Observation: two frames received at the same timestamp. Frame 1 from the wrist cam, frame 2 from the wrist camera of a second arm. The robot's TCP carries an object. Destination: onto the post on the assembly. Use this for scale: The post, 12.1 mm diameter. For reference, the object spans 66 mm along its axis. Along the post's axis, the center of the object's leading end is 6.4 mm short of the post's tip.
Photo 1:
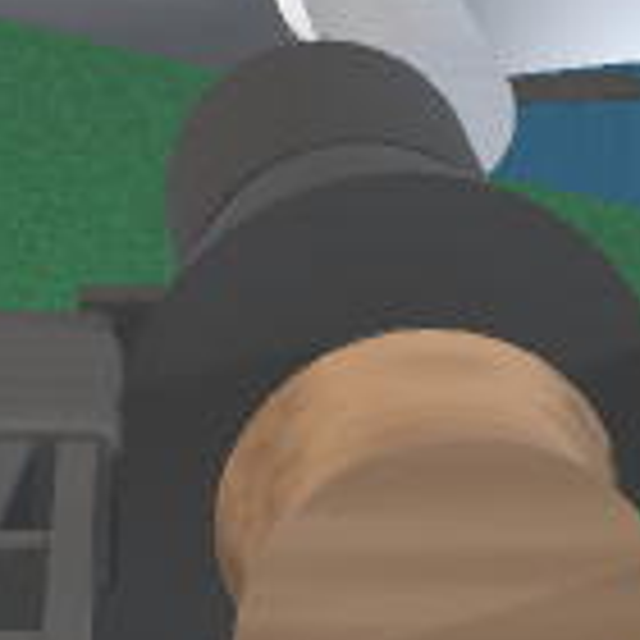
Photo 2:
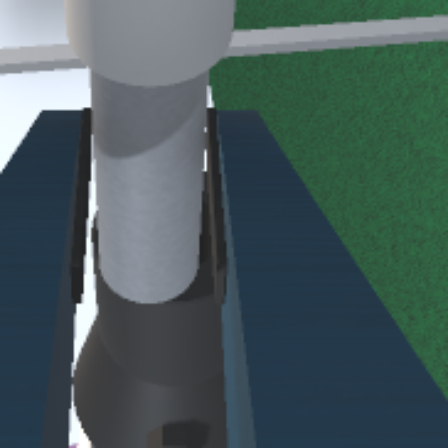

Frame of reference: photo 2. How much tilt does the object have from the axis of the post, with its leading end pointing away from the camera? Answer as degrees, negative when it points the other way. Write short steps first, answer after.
Leading end at (174, 230)
50 mm back along its center line: (172, 407)
If it were straight, that would be at (168, 407)
The difference has a component of 0.1 px away from the camera
At about 5.8 px/mm, that's 0.1 / 5.8 = 0.0 mm
Its rear end leans asin(0.0 / 50) = 0° that way
So: 0
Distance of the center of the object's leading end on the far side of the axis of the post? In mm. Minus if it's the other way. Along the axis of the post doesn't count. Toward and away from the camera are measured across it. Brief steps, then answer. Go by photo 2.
Photo 2: leading end at (174, 230), post at (148, 260)
Photo 1: leading end at (320, 188), post at (433, 117)
Let g be the gap along the axis, d the offset away from photo 2's camera, and s the offset to the right in photo 2
s ≈ 3.1 mm
In photo 2 it looks -3.8 mm out along the axis: 0.55 g - 0.84 d + 0.02 s = -3.8
In photo 1 it looks -9.3 mm across the axis (right is positive): -0.9 d - 0.43 s = -9.3
Solving: g = 6.5 mm, d = 8.9 mm
So: 8.9
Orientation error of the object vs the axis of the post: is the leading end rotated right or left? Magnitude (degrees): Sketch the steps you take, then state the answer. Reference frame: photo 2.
Leading end at (174, 230)
50 mm back along its center line: (172, 407)
If it were straight, that would be at (168, 407)
The difference has a component of 3.3 px right
At about 6.15 px/mm, that's 3.3 / 6.15 = 0.5 mm
Its rear end leans asin(0.5 / 50) = 1° that way, so its leading end points left
So: Left, 1 degree
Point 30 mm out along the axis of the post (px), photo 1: (499, 261)
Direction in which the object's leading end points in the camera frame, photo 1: [-0.15, -0.38, 0.91]
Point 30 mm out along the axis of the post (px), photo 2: (148, 378)
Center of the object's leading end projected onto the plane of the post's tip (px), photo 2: (174, 201)
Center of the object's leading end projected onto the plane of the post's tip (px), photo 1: (311, 159)
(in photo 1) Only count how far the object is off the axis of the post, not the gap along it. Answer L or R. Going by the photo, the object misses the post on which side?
L
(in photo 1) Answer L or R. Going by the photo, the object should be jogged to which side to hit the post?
R
